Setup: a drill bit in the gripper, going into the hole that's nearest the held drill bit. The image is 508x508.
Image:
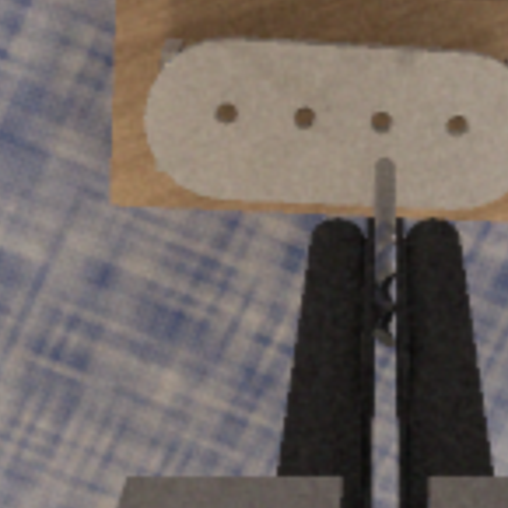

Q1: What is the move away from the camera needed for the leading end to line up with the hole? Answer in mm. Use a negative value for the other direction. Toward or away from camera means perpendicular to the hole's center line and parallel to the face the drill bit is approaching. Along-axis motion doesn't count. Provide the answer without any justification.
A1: -4.1

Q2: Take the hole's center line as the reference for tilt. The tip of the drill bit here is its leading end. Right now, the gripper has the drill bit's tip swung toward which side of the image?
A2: Right

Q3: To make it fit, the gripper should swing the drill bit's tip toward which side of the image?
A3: Left

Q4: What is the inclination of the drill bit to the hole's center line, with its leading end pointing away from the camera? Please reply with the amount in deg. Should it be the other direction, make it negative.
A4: -2

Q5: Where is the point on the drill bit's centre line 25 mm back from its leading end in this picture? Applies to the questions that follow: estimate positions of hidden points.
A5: [384, 235]

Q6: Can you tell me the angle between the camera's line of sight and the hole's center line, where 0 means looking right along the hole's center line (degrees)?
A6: 19

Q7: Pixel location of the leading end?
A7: [384, 166]

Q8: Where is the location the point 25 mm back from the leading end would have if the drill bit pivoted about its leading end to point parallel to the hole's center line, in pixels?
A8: [398, 226]

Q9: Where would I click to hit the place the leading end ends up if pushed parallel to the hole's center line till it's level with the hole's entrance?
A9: [380, 144]

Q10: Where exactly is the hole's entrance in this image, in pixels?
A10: [381, 122]
